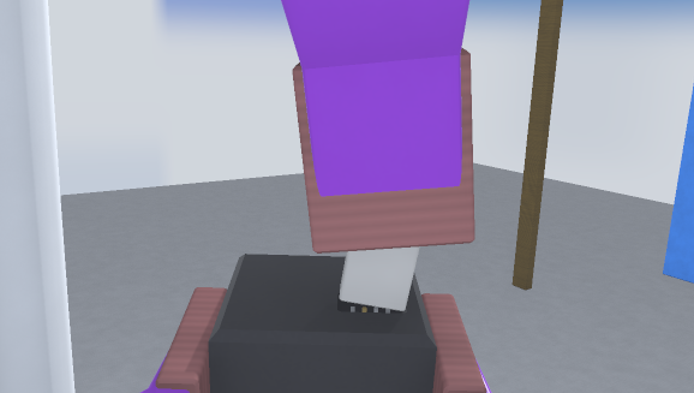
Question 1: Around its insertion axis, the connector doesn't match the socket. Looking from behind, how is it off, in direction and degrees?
Clockwise by 3°

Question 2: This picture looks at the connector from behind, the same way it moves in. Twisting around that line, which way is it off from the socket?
Clockwise.

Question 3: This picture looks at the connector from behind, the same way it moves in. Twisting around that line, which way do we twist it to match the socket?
Counterclockwise.

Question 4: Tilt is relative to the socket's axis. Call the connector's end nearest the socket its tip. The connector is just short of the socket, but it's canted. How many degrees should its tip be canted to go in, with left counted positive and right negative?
-8°
